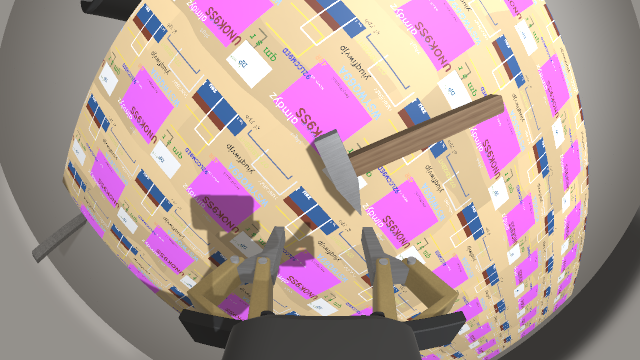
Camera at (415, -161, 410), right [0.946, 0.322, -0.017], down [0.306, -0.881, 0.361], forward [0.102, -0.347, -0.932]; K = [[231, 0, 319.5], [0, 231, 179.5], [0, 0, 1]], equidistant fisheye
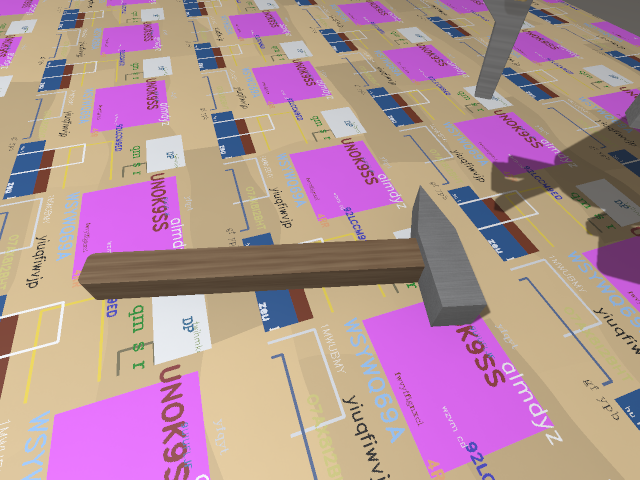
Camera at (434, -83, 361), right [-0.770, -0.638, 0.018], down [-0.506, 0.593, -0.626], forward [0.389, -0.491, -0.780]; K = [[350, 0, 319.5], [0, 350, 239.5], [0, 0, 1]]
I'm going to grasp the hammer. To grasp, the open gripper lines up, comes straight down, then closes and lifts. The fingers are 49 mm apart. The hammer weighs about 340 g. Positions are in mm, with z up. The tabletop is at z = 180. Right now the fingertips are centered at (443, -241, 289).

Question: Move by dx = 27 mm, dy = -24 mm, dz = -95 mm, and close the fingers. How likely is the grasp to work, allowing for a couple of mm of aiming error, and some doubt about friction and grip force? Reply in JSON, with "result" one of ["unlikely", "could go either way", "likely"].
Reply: {"result": "could go either way"}

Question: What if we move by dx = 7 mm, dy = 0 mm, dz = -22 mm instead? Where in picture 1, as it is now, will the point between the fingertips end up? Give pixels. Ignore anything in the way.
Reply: (332, 219)

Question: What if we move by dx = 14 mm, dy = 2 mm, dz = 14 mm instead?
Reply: (347, 250)
